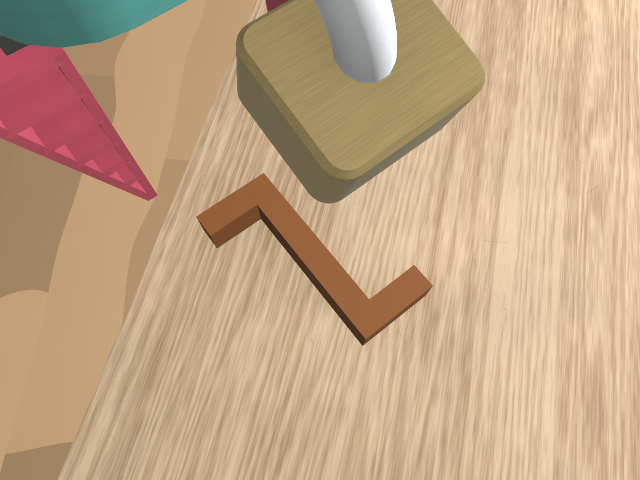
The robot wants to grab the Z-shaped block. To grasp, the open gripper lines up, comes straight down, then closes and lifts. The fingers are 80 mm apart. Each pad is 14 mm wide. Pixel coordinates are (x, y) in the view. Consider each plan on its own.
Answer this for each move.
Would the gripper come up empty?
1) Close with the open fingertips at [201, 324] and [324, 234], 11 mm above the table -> No.
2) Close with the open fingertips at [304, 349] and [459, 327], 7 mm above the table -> Yes.
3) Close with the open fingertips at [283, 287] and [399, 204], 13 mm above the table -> No.
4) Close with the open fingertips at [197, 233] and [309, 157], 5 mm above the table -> No.
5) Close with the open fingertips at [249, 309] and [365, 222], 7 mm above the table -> No.
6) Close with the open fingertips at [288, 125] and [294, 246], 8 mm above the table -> Yes.
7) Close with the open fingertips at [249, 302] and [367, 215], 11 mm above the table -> No.
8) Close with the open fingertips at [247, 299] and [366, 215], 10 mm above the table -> No.
